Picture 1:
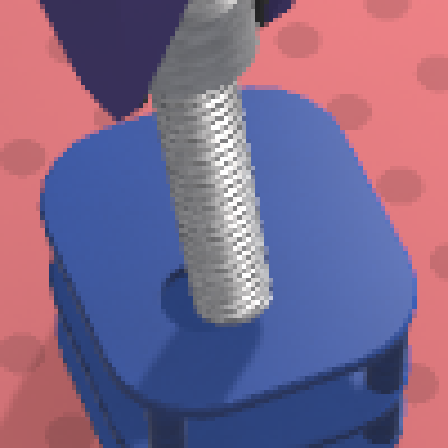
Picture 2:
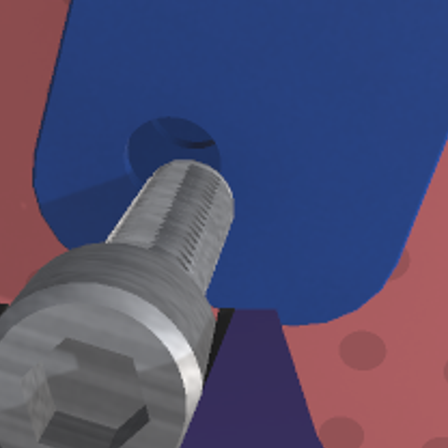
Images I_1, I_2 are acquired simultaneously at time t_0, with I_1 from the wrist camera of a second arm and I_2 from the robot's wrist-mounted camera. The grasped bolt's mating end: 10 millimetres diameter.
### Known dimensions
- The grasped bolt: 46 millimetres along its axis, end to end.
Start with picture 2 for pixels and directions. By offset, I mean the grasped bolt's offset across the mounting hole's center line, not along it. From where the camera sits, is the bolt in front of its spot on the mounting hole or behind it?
behind
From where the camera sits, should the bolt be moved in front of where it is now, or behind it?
in front
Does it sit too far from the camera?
Yes.
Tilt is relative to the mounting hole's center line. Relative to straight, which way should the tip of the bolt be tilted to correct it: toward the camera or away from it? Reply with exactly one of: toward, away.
toward
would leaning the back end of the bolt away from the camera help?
yes
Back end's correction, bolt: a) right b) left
a
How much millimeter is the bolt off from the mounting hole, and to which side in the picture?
3.0 mm to the right
